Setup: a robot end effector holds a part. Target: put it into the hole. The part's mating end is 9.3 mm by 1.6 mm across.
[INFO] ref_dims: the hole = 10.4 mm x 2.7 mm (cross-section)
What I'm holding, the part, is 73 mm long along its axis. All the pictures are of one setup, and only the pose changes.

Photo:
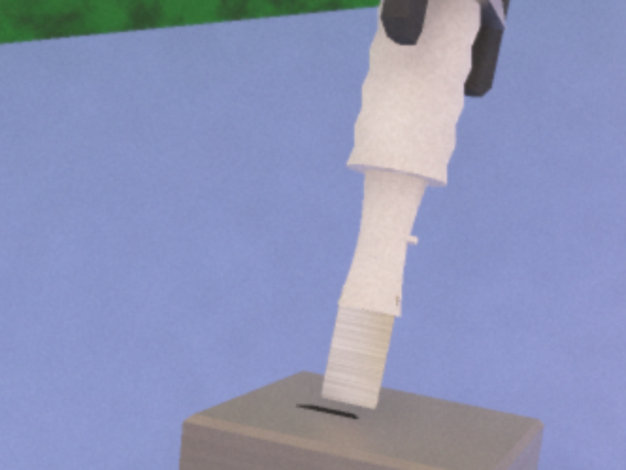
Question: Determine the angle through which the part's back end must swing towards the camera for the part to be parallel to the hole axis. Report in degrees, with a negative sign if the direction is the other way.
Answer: +11
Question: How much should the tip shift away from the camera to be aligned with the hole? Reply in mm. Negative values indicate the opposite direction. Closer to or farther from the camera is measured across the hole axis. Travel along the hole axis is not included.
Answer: +1
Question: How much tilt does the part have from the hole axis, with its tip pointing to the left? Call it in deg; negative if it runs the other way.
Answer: +5
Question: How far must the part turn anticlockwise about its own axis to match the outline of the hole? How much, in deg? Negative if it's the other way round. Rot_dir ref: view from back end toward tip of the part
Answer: +2
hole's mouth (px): (329, 411)
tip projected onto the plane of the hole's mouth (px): (348, 414)
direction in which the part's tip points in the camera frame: [-0.20, 0.98, 0.02]

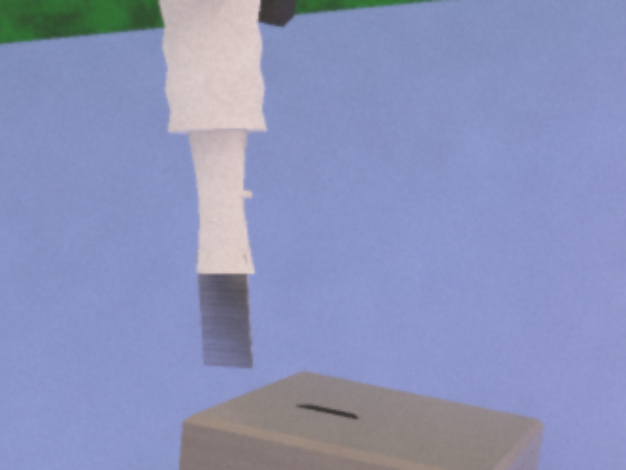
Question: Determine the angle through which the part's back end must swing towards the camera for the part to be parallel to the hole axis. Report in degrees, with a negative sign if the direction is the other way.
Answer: +4
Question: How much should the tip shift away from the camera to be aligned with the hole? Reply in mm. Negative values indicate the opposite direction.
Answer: -7
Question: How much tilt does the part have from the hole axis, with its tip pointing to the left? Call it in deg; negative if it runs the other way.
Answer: -8
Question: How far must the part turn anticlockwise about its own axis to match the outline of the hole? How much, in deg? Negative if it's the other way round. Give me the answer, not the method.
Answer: +9
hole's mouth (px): (329, 411)
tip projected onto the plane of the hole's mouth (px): (228, 390)
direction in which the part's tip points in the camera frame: [0.01, 0.98, 0.19]

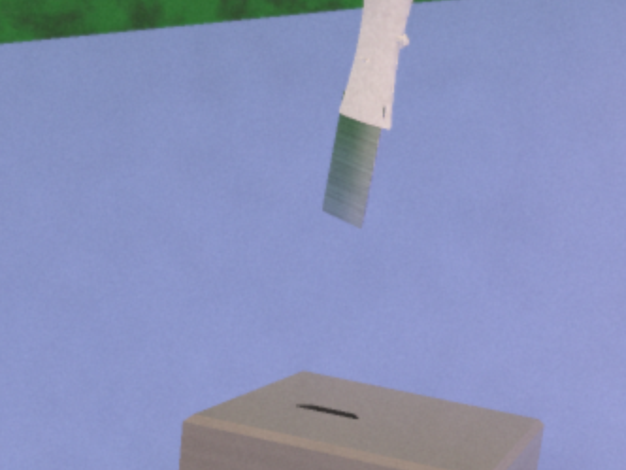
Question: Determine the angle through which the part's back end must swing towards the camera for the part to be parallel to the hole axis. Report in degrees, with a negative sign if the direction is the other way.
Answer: -7
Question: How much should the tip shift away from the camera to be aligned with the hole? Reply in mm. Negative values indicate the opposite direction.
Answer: +1
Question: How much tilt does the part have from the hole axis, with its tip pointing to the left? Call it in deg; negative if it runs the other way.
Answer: +4
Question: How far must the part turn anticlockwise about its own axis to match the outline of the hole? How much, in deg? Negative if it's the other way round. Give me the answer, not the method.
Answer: +28
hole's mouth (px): (329, 411)
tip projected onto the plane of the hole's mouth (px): (322, 412)
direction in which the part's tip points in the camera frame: [-0.24, 0.91, 0.33]

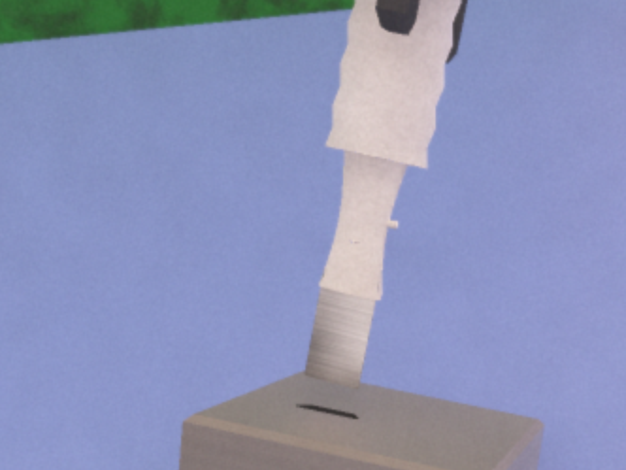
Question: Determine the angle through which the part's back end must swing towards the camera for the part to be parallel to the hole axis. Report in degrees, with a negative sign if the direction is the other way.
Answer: +2
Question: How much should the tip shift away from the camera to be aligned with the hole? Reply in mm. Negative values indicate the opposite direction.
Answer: -5
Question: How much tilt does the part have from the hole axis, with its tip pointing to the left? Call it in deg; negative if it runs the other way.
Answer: +4
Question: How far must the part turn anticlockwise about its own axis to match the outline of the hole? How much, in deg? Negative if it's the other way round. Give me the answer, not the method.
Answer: -1
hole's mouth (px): (329, 411)
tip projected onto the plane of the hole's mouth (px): (330, 402)
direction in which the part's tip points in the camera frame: [-0.22, 0.96, 0.18]

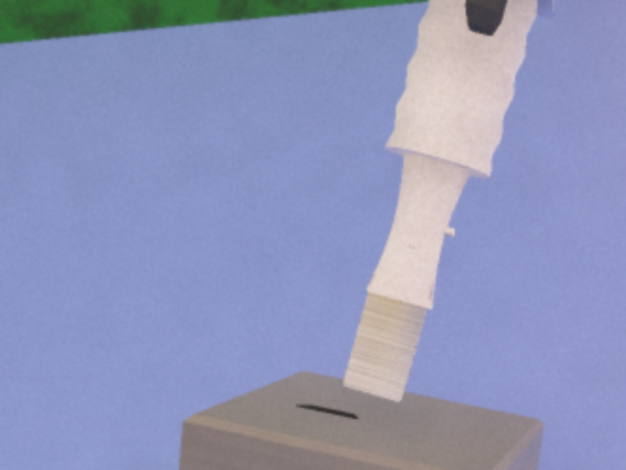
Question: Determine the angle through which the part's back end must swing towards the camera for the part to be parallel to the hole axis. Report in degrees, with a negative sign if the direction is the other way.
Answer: +9
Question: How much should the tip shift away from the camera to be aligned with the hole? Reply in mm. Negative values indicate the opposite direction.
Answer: +5
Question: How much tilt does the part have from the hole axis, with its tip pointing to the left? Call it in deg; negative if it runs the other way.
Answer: +9
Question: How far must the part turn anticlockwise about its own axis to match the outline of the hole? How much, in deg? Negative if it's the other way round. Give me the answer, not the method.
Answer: -5
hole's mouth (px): (329, 411)
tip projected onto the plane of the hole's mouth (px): (368, 424)
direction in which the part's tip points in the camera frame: [-0.28, 0.96, 0.05]

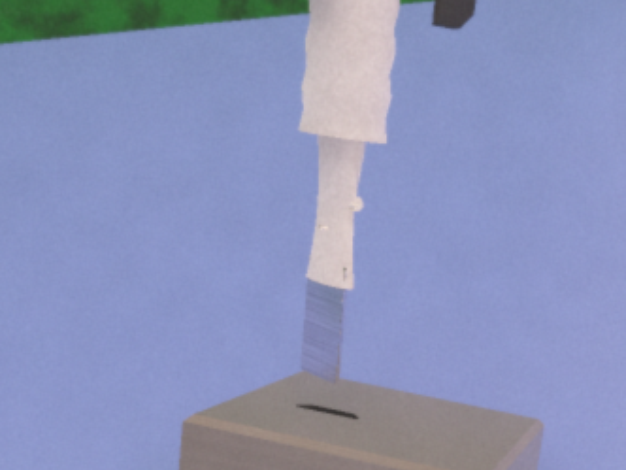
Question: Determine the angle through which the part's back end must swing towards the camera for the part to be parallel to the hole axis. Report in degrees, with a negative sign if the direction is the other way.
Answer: -2
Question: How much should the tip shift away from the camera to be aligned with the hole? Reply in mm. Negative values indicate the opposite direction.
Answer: +1
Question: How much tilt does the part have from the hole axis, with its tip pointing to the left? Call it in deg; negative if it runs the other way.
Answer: -2
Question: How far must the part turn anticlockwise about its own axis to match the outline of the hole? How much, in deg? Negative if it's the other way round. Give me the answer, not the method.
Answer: +32
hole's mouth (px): (329, 411)
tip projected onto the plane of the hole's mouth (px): (317, 410)
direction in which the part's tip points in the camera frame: [-0.13, 0.96, 0.26]

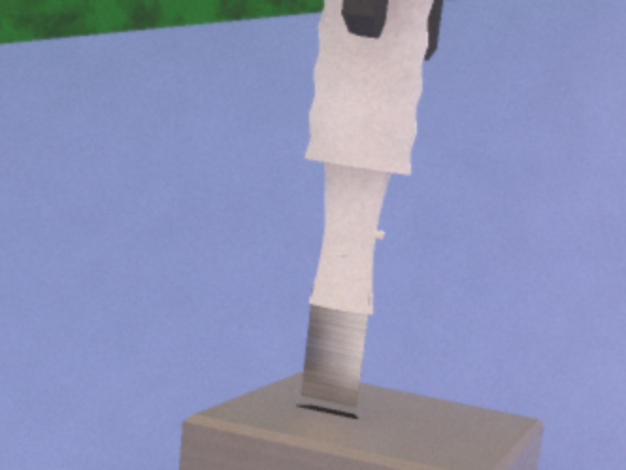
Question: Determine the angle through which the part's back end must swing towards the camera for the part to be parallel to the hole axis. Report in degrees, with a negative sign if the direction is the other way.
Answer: 0
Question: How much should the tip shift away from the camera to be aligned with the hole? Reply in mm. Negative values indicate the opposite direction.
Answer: 0
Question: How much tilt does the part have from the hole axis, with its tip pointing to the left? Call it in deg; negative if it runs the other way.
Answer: 0
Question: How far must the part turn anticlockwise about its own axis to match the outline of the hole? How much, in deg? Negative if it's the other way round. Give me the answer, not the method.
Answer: 0
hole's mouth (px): (329, 411)
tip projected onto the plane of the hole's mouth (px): (329, 411)
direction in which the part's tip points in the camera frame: [-0.15, 0.96, 0.22]

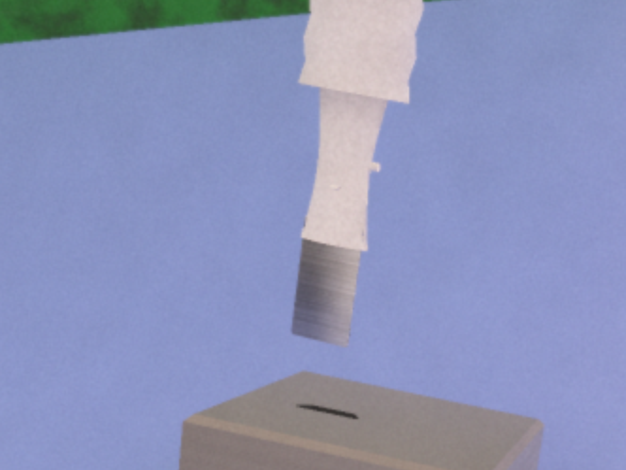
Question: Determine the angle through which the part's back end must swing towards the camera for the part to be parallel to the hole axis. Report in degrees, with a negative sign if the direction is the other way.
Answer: -3
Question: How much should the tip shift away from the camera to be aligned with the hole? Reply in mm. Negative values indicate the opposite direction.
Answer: +3
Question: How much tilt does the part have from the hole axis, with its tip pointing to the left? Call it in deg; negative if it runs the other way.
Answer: +1
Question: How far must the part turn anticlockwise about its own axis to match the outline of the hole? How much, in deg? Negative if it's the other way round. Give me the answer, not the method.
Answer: +2
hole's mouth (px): (329, 411)
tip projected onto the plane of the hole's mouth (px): (312, 414)
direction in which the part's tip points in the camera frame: [-0.17, 0.95, 0.26]
